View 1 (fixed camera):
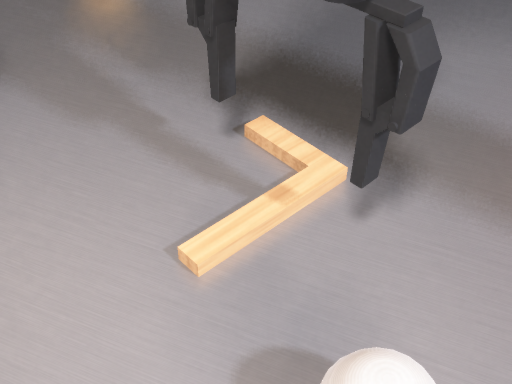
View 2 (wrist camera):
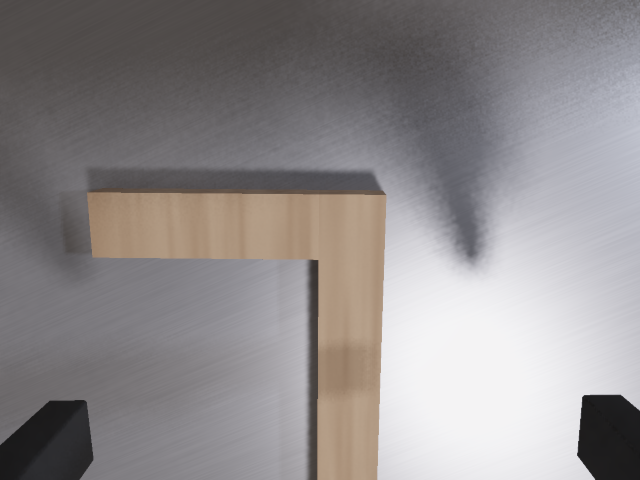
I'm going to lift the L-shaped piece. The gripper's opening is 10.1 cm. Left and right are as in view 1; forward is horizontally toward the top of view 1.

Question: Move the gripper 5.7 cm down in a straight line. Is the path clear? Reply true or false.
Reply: false
